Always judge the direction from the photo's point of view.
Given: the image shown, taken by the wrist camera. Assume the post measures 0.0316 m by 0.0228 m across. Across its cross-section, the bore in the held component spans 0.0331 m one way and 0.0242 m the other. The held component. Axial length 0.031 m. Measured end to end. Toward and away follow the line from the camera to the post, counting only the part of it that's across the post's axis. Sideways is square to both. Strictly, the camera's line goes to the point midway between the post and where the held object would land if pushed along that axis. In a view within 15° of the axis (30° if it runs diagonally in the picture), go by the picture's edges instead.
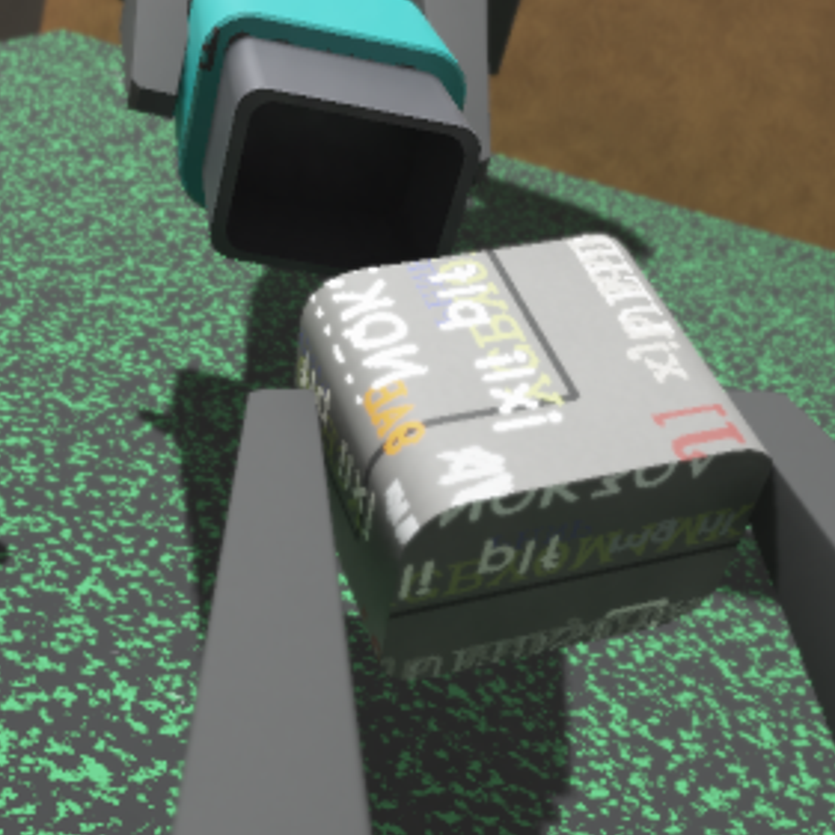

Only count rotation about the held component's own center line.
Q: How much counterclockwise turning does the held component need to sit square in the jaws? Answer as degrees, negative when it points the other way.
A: 2

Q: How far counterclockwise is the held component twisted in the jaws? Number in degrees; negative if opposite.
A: -2
